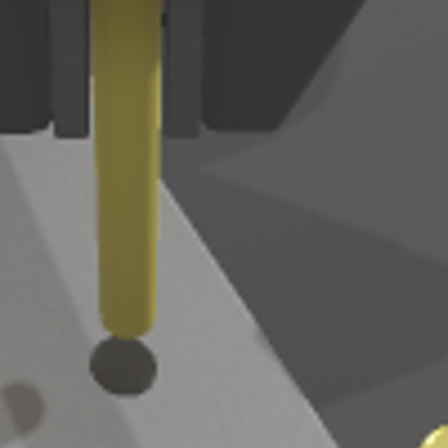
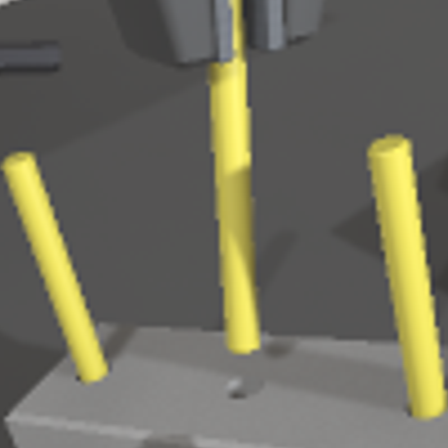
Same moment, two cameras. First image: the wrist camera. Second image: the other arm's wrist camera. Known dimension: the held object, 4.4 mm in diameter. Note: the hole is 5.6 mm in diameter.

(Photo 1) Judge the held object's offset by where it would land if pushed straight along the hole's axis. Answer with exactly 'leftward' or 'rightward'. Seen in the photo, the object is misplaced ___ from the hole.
leftward

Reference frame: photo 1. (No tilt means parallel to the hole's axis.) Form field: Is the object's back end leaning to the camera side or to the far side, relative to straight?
The back end leans 5° to the camera side.

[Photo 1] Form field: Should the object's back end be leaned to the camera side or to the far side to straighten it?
The back end should be leaned 5° to the far side.

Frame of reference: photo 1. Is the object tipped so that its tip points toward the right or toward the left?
Its tip points toward the right.

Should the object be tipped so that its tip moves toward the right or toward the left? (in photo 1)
Its tip should move toward the left.
